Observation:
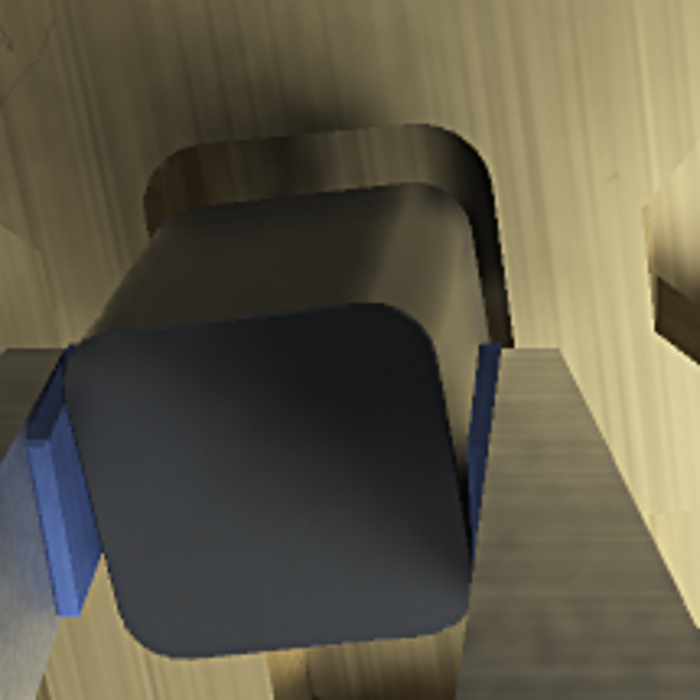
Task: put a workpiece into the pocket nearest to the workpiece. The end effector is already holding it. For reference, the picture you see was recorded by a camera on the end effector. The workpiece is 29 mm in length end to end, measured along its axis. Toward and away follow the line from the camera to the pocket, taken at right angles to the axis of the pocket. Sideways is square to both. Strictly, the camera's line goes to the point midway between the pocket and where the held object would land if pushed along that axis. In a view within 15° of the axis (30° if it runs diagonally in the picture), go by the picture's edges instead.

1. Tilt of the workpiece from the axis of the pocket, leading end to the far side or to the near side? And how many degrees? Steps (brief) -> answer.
Leading end at (330, 344)
20 mm back along its center line: (292, 439)
If it were straight, that would be at (292, 439)
The difference has a component of 0.0 px to the near side
At about 11.0 px/mm, that's 0.0 / 11.0 = 0.0 mm
Its back end leans asin(0.0 / 20) = 0° that way
=> 0°
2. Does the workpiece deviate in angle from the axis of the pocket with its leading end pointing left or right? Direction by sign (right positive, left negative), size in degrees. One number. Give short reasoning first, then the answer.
Leading end at (330, 344)
20 mm back along its center line: (292, 439)
If it were straight, that would be at (292, 439)
The difference has a component of 0.0 px right
At about 12.42 px/mm, that's 0.0 / 12.42 = 0.0 mm
Its back end leans asin(0.0 / 20) = 0° that way
=> 0
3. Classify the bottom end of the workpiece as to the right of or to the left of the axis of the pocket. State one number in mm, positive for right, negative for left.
1.1
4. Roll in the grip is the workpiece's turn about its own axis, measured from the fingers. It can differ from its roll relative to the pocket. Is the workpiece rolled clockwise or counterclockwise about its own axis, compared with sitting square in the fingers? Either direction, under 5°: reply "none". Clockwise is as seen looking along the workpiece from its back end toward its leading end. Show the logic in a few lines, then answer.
Across its leading end, its midline runs from (174, 362) to (487, 327)
Square in the fingers, that would run from (171, 344) to (489, 345)
So it's rolled about 7° counterclockwise
=> Counterclockwise
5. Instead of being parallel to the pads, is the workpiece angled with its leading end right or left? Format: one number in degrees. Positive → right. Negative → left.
1
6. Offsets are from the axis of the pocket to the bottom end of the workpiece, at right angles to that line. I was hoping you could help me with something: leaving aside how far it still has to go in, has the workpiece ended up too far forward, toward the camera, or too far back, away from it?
back
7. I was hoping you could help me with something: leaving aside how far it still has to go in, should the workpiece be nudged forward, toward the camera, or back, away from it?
forward
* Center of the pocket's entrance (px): (334, 299)
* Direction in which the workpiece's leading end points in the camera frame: [0.02, -0.39, 0.92]
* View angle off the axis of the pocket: 23°
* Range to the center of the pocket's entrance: 19.0 cm
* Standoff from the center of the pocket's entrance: 4.5 mm
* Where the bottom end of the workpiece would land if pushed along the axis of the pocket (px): (337, 326)
